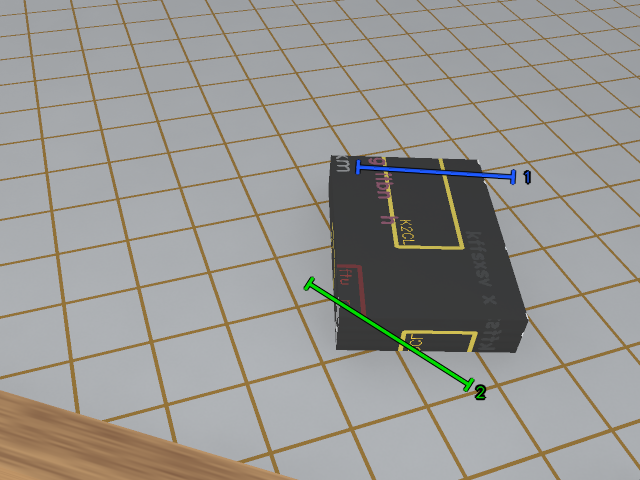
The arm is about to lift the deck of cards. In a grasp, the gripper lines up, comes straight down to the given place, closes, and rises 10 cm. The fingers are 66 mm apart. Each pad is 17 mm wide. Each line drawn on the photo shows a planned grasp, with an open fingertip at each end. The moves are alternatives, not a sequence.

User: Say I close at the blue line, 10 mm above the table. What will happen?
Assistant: A finger hits the deck of cards on the way in.

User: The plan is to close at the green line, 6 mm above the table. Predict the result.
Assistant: It slips out as the fingers close.
